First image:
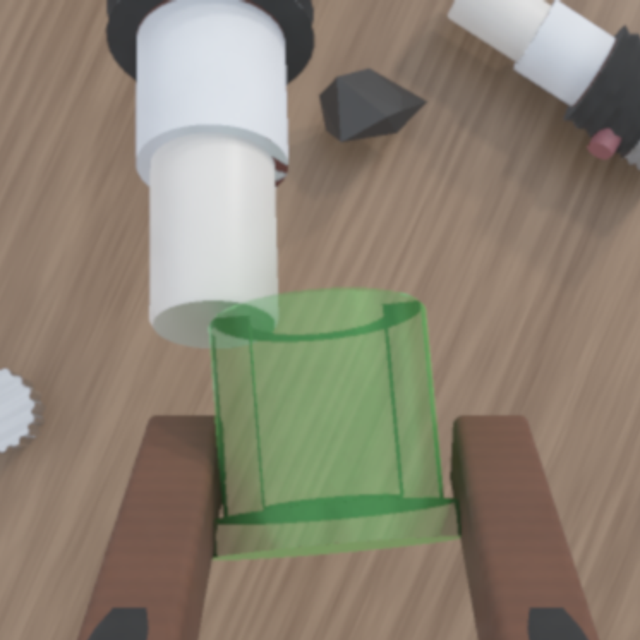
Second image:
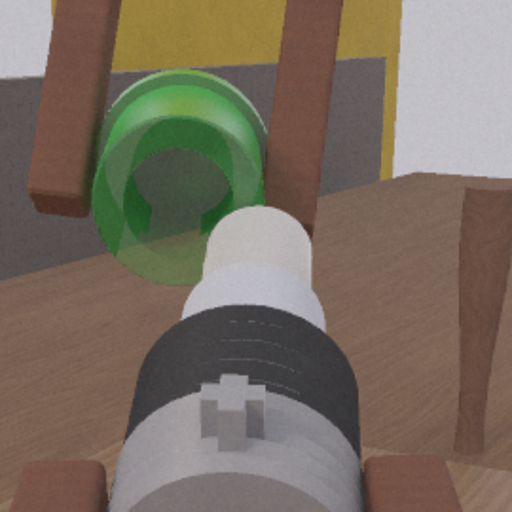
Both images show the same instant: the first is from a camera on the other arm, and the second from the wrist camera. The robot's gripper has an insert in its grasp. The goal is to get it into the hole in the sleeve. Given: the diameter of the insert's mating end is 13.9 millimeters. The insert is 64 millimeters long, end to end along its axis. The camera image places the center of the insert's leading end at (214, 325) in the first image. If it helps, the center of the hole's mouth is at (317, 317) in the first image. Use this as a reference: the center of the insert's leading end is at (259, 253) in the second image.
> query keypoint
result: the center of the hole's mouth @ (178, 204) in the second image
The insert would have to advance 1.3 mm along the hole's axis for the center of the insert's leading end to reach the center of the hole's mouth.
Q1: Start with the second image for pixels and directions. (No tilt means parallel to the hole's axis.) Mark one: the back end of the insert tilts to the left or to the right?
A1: left
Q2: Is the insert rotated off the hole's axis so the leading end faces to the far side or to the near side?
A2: near side
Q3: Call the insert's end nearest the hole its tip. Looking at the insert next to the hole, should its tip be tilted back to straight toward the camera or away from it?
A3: Its tip should be tilted back away from the camera.
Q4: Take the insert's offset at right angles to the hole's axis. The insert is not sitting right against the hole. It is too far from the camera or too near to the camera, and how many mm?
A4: Too far from the camera, by 5.9 mm.
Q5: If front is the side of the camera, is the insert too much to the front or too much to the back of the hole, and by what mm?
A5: Too much to the back, 5.9 mm.
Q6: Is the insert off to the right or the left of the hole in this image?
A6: The right
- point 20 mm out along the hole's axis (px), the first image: (301, 133)
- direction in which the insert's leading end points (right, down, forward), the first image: [0.04, 0.96, -0.27]
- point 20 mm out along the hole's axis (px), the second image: (172, 251)
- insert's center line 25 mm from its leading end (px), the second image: (251, 351)
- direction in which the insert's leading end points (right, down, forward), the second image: [0.05, -0.62, 0.78]
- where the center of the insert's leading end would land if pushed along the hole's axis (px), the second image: (259, 250)
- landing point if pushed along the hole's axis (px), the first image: (215, 337)
